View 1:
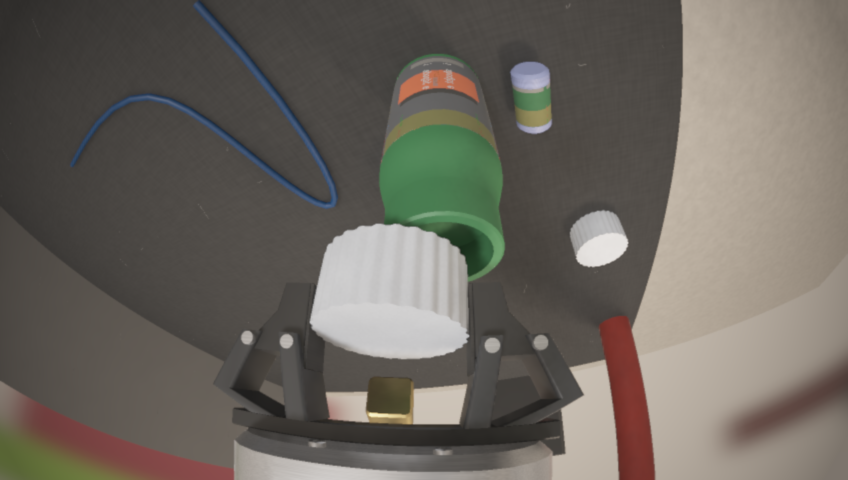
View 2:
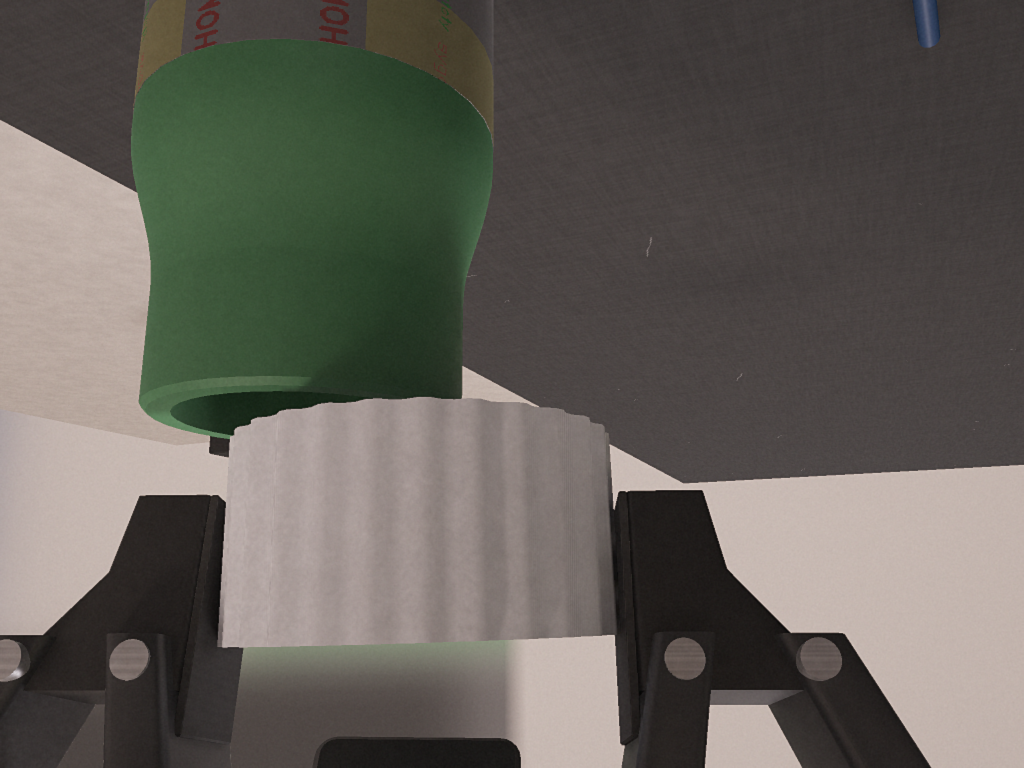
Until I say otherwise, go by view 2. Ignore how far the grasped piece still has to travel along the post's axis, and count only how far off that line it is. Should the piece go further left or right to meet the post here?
left
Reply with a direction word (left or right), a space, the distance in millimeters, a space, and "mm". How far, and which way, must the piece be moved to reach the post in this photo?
left 16.5 mm
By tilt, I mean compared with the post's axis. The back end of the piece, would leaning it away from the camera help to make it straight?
Yes
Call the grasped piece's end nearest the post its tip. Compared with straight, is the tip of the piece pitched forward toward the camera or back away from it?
The tip is pitched back away from the camera.
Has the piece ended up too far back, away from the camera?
No
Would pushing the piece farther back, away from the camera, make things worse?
No
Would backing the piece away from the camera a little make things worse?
No
